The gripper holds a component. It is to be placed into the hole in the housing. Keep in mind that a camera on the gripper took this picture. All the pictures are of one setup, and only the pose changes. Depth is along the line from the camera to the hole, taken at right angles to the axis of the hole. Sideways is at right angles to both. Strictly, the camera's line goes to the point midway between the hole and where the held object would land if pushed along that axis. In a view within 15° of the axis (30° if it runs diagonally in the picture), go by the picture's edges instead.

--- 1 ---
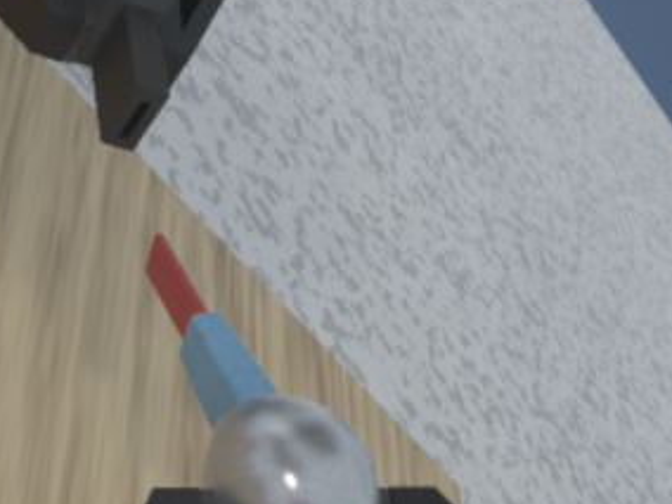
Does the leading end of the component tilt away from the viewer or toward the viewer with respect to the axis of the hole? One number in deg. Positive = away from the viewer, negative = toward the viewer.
2.5
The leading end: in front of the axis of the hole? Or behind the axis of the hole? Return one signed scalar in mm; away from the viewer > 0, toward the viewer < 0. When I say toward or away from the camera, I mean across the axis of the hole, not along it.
0
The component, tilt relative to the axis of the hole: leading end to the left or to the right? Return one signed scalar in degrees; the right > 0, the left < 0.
-15.4
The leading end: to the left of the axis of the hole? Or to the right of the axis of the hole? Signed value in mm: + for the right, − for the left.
0
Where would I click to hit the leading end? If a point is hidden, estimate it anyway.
(153,252)

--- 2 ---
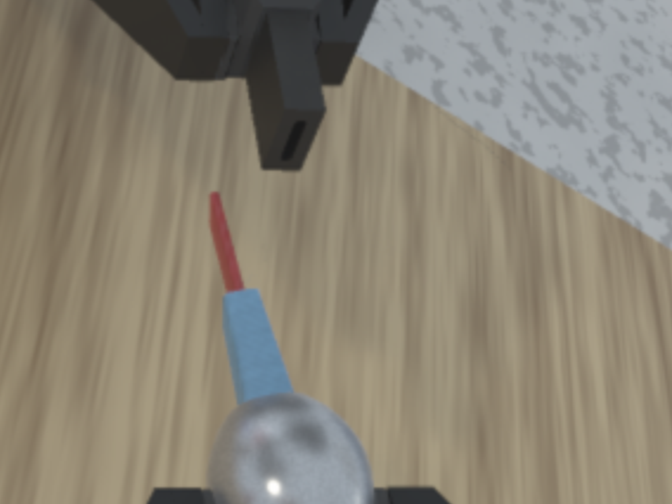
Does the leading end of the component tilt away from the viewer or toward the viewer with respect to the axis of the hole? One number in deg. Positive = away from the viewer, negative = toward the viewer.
-2.1
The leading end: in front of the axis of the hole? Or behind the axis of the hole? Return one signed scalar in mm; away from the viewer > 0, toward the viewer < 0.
1
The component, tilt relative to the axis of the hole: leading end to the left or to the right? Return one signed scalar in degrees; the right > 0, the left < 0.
-4.9
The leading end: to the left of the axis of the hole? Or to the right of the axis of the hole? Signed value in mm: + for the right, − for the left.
-8
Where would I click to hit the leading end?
(213,208)

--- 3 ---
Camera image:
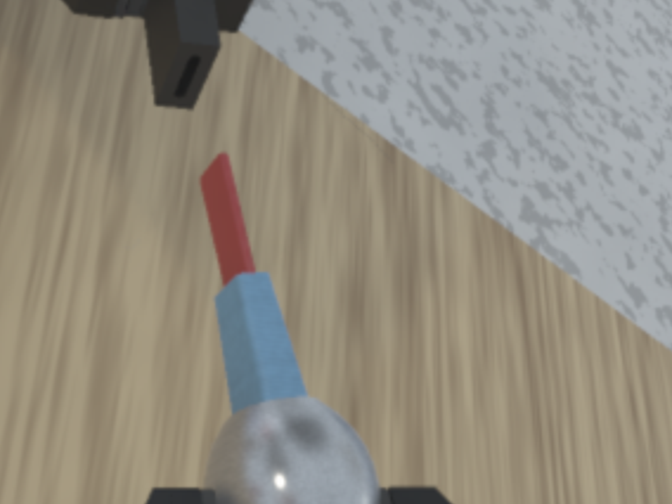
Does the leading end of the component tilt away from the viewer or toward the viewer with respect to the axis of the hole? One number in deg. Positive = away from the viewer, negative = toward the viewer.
-16.3
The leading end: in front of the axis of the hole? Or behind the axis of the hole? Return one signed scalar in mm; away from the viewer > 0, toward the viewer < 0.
-1
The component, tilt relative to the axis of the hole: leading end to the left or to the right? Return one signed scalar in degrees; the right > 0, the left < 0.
-4.2
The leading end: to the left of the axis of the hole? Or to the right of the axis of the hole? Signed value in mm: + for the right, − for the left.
1
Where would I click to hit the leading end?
(213,166)

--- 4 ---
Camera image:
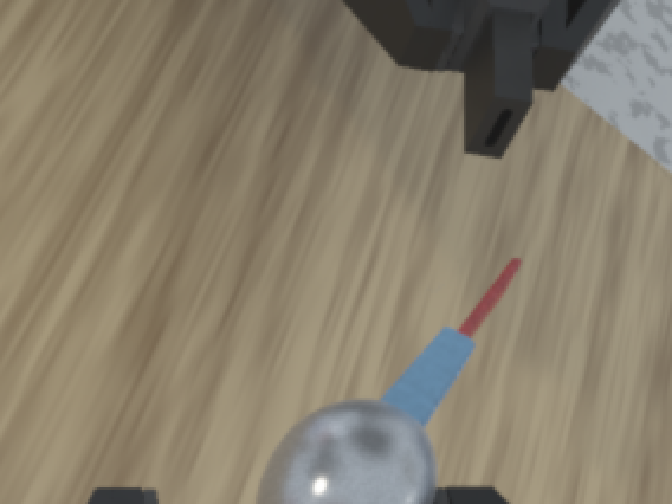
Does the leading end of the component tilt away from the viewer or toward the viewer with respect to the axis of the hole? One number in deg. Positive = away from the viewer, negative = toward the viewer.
12.7
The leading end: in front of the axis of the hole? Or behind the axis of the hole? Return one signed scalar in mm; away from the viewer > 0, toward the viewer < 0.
-2
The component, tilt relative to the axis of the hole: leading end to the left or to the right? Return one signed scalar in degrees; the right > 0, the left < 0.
25.3
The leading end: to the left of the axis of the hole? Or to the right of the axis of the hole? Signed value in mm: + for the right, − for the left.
1
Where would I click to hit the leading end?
(508,275)

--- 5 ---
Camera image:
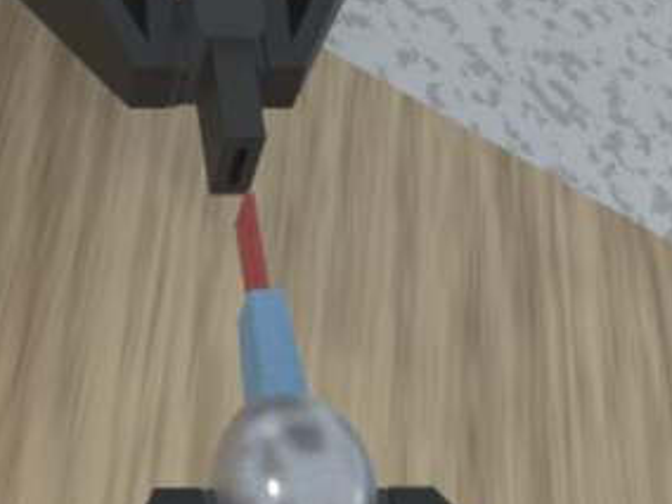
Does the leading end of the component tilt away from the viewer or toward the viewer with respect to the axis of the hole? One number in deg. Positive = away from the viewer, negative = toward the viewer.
0.0
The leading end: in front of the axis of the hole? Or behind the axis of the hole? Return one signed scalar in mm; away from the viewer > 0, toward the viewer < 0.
0
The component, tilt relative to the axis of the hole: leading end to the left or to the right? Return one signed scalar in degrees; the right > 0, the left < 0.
0.0
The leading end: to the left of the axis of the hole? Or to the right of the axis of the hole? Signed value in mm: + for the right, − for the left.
0
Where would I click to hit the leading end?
(244,208)

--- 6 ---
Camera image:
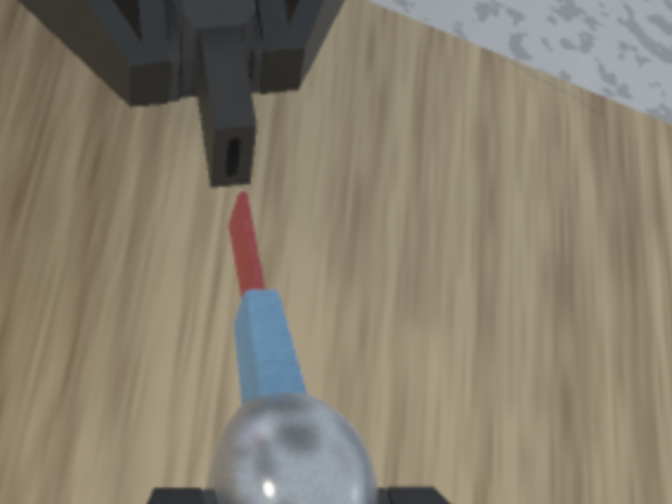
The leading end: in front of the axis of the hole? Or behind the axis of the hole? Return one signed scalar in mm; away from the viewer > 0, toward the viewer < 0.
2
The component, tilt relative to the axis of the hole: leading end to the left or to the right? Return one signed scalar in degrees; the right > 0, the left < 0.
-1.1
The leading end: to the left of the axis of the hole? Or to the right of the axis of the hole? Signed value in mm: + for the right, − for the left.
0
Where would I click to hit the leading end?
(237,209)

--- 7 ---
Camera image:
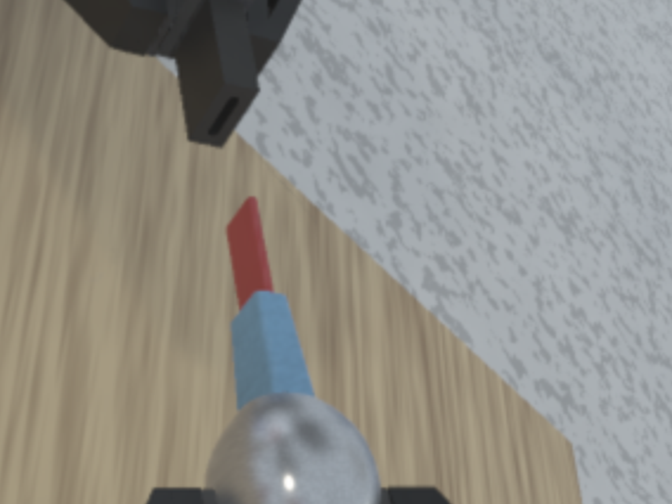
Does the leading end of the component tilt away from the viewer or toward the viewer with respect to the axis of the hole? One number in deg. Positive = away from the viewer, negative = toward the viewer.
-0.1
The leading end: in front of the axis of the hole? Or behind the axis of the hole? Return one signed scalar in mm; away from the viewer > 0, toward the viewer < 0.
0
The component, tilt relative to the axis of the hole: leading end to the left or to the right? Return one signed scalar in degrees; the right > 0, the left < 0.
0.0
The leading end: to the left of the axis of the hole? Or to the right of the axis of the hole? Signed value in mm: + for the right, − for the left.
0
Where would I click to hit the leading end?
(240,213)

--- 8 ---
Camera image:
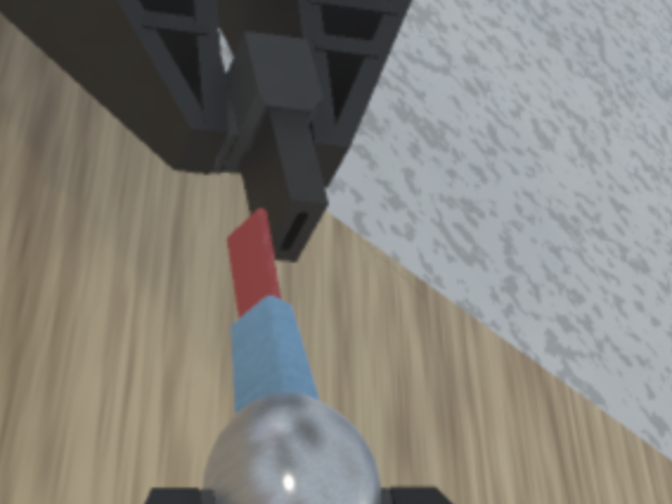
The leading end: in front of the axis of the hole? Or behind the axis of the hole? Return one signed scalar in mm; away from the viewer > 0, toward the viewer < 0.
-3
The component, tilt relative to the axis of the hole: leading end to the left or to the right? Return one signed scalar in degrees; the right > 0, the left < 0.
2.0
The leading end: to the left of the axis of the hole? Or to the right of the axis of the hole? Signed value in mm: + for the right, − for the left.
-4
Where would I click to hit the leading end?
(245,224)
